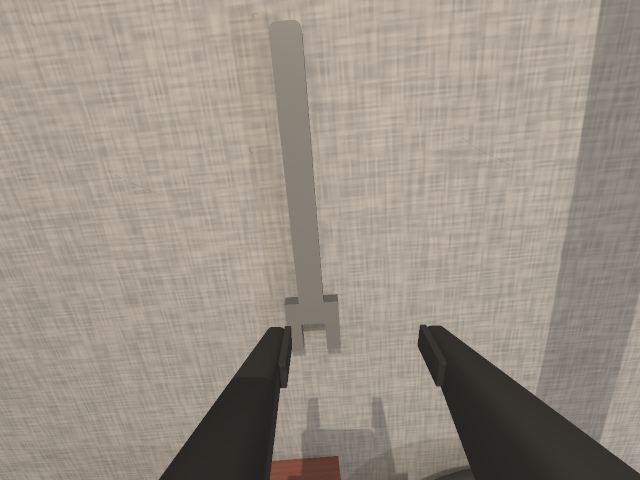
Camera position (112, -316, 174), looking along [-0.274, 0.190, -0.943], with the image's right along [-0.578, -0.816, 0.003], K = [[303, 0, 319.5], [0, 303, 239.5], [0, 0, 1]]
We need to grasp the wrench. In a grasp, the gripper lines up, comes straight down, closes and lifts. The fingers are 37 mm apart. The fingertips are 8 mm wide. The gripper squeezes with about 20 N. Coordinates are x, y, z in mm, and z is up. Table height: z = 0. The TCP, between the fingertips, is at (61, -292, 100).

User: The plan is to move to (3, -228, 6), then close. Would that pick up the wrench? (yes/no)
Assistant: no

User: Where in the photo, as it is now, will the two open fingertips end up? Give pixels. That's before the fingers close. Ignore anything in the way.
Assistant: (278, 352) and (333, 351)

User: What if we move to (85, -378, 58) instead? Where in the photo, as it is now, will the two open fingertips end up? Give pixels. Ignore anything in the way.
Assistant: (457, 92) and (564, 91)

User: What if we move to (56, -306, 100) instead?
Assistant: (338, 322) and (466, 321)

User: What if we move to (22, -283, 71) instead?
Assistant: (335, 364) and (422, 363)

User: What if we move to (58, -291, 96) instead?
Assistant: (295, 334) and (414, 333)

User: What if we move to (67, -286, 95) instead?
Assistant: (262, 322) and (383, 321)

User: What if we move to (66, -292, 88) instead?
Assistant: (285, 300) and (398, 299)

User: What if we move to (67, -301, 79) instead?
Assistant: (304, 272) and (411, 271)

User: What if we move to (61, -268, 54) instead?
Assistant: (257, 298) and (339, 297)
